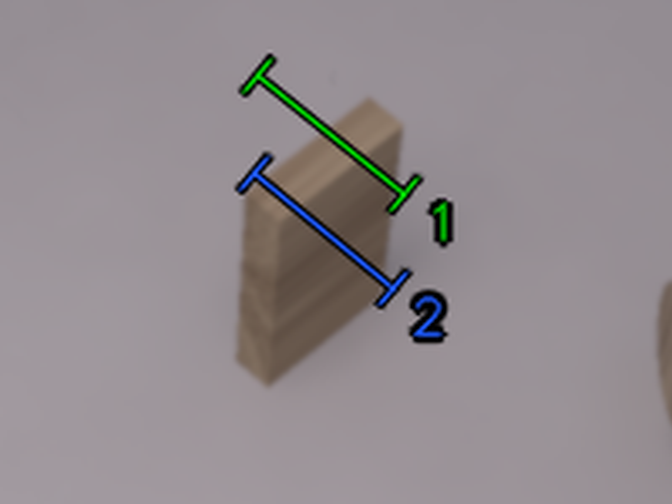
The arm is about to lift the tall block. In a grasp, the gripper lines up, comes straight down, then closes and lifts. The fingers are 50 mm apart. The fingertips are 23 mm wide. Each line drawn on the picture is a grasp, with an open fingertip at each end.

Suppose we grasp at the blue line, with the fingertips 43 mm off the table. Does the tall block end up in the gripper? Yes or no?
Yes
